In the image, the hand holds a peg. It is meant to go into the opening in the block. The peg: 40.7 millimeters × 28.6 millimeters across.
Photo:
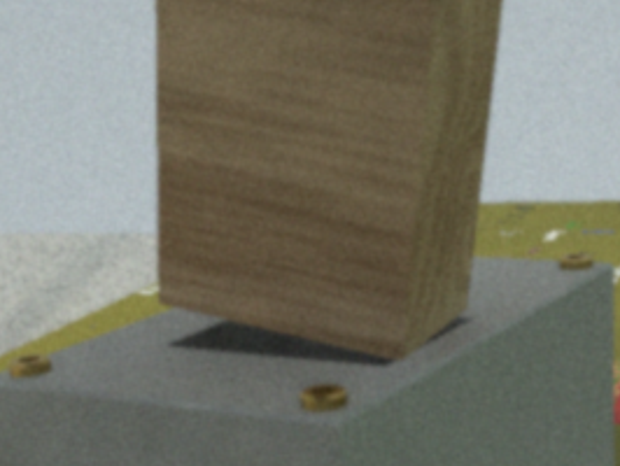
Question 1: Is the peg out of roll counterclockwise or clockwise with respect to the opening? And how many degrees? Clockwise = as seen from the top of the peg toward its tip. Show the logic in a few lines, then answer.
Across its tip, its midline runs from (205,280) to (436,333)
Matched to the opening, that would run from (213,276) to (429,337)
So it's rolled about 7° counterclockwise
So: counterclockwise, 7 degrees
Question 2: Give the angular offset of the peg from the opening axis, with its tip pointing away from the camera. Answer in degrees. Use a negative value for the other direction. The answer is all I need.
6
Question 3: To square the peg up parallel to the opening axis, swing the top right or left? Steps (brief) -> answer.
Tip at (317,306)
30 mm back along its center line: (328,110)
If it were straight, that would be at (297,107)
The difference has a component of 30.2 px right
At about 6.75 px/mm, that's 30.2 / 6.75 = 4.5 mm
Its top leans asin(4.5 / 30) = 9° that way, so its tip points left
So: left
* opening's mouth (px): (320,331)
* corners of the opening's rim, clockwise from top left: (162,345), (267,303), (474,318), (385,366)
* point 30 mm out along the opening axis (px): (300,136)
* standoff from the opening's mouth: 4.2 mm
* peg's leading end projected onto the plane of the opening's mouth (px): (320,331)
